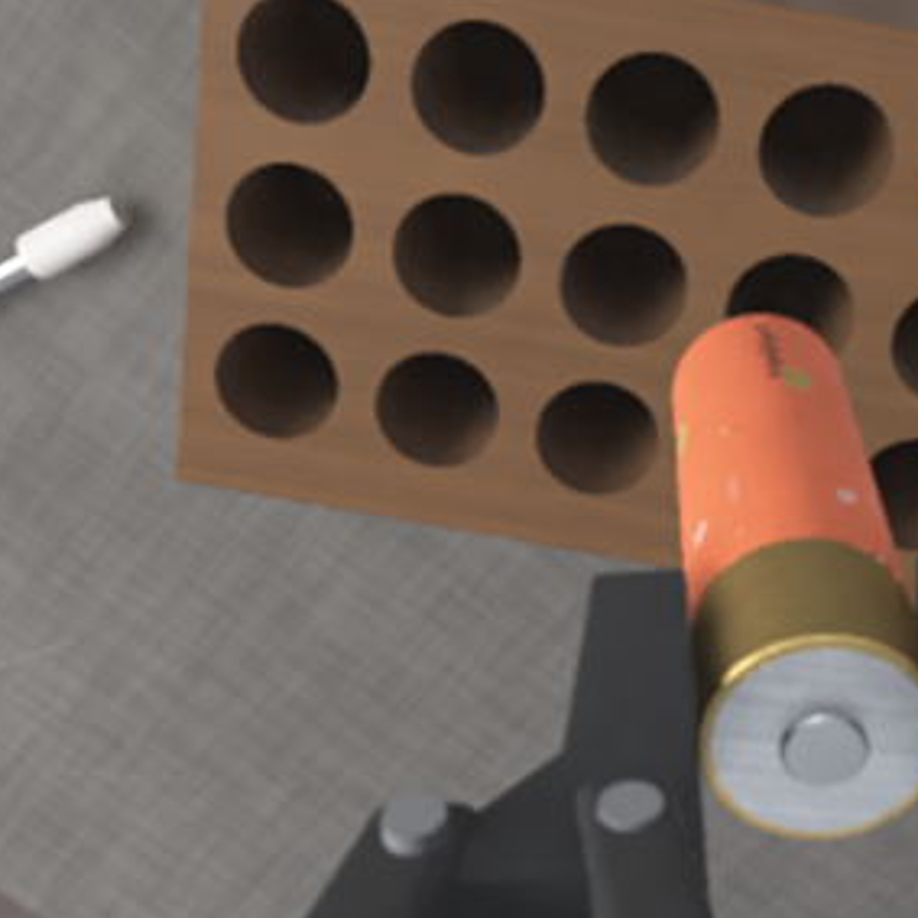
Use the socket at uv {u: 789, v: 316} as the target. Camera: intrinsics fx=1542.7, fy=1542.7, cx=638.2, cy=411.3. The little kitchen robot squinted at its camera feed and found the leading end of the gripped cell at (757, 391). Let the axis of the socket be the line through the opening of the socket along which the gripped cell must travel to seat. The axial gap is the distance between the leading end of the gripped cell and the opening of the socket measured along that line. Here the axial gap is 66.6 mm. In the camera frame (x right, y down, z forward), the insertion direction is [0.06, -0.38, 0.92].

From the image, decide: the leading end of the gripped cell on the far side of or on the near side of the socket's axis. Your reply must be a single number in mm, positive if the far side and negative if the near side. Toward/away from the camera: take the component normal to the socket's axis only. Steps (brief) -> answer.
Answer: Tip at (757, 391), socket at (789, 316)
Gap along the axis ≈ 66.6 mm
Pushed straight in, it lands at (751, 243)
Its miss has a component of 75.7 px to the near side
Scale that way ≈ 5.77 px/mm
Offset = 75.7 / 5.77 = 13.1 mm
=> -13.1
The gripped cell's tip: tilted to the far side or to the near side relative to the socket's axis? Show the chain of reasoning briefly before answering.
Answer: If it were straight, the gripped cell would be seen about 22° from end-on
It's seen about 25° from end-on
Its tail end leans 25 - 22 = 3° to the far side, so its tip points to the near side
=> near side
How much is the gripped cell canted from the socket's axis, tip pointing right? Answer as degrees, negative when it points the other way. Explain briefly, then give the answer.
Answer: Tip at (757, 391)
50 mm back along its center line: (798, 612)
If it were straight, that would be at (764, 585)
The difference has a component of 32.0 px right
At about 10.57 px/mm, that's 32.0 / 10.57 = 3.0 mm
Its tail end leans asin(3.0 / 50) = 3° that way, so its tip points left
=> -3
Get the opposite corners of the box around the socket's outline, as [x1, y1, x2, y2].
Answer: [725, 253, 855, 376]
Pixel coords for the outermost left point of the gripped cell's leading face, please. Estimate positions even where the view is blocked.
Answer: (673, 400)
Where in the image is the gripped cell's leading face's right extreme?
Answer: (841, 383)
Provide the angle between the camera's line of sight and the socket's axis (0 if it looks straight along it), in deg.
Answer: 19°
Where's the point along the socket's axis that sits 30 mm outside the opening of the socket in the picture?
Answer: (796, 380)
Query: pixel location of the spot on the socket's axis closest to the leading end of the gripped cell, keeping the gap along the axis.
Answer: (807, 484)
